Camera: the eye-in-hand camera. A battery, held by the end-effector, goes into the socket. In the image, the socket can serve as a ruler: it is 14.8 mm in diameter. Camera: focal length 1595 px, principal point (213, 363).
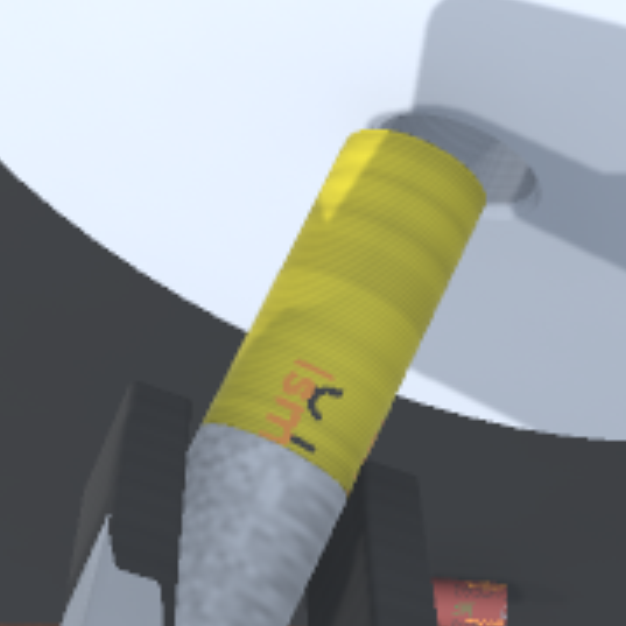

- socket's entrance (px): (457, 168)
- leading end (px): (416, 171)
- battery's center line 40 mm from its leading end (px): (228, 554)
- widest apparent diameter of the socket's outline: 155 px
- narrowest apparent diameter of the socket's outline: 74 px
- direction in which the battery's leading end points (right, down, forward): [0.44, -0.86, 0.27]
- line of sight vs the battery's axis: 65 degrees
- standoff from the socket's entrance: 3.8 mm
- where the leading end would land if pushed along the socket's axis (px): (431, 138)
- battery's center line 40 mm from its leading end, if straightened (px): (234, 553)
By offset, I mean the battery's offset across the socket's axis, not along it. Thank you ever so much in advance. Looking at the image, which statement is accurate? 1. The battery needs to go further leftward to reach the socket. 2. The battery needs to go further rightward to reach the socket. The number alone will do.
2
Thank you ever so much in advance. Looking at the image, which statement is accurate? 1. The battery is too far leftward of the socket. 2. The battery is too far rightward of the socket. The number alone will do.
1
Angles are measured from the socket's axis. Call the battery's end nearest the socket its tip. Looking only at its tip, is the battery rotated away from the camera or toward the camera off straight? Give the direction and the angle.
Toward the camera, 2°
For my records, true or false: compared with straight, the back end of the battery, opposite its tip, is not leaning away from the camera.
False
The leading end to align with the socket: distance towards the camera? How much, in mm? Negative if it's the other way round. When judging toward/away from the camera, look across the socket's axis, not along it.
-3.2
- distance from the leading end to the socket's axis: 4.7 mm
